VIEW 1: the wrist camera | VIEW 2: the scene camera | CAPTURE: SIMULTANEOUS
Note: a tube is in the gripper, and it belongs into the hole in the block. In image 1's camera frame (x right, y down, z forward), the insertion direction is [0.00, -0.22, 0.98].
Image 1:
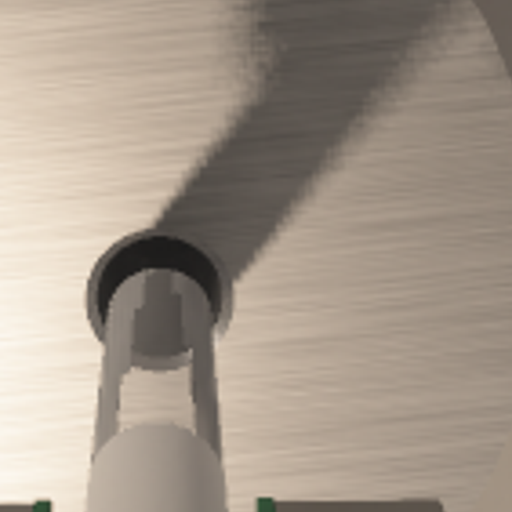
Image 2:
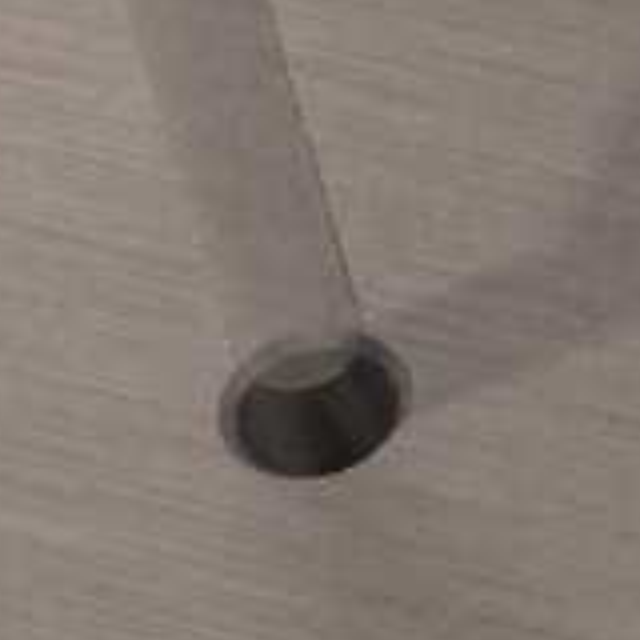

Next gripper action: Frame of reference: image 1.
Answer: It's lined up and straight, so push it straight in.
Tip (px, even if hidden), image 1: [159, 316]
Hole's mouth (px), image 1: [159, 300]
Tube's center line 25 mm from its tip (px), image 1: [158, 397]
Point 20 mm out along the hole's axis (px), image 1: [160, 359]
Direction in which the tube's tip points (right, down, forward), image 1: [0.01, -0.22, 0.98]
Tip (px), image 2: [299, 342]
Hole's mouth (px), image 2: [314, 403]
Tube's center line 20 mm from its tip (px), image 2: [245, 168]
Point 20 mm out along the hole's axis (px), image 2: [263, 234]
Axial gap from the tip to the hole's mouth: 0.7 cm
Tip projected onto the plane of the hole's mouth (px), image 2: [316, 400]
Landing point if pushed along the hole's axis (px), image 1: [159, 297]
